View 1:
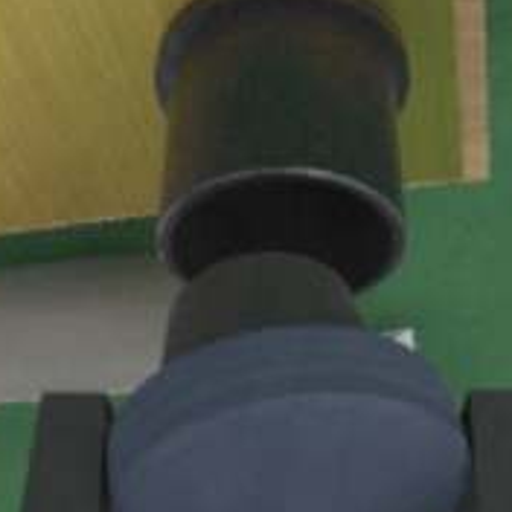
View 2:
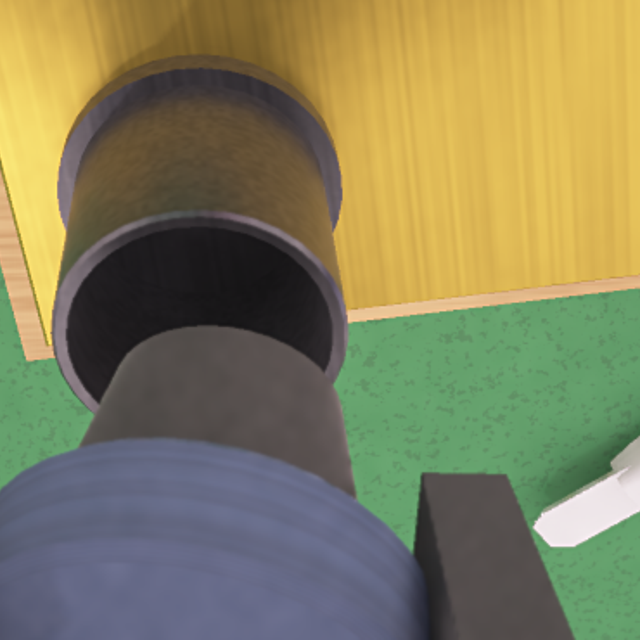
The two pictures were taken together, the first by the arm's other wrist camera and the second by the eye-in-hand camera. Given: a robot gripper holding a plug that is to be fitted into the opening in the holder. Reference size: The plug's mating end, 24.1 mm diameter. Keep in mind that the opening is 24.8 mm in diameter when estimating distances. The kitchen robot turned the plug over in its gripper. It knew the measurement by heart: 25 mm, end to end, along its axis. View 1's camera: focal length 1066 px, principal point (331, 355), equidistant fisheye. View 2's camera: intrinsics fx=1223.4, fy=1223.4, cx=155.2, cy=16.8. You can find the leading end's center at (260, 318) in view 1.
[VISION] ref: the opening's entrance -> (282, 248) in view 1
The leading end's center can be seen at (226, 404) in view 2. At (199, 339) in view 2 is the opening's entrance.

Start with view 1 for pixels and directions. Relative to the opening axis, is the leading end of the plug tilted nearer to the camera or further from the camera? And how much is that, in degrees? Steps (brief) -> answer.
If it were straight, the plug would be seen about 59° from end-on
It's seen about 48° from end-on
Its back end leans 59 - 48 = 11° nearer to the camera, so its leading end points further from the camera
So: further, 11°
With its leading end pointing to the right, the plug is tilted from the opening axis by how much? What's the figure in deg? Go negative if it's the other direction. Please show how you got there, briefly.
Leading end at (260, 318)
20 mm back along its center line: (288, 473)
If it were straight, that would be at (259, 494)
The difference has a component of 28.8 px to the right
At about 10.44 px/mm, that's 28.8 / 10.44 = 2.8 mm
Its back end leans asin(2.8 / 20) = 8° that way, so its leading end points to the left
So: -8
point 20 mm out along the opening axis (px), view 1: (283, 411)
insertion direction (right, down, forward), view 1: [-0.03, -0.88, 0.48]
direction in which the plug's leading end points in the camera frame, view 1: [-0.17, -0.76, 0.63]
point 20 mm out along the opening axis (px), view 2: (198, 505)
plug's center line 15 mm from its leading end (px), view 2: (201, 566)
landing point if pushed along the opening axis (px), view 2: (224, 337)
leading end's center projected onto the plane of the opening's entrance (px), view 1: (260, 250)
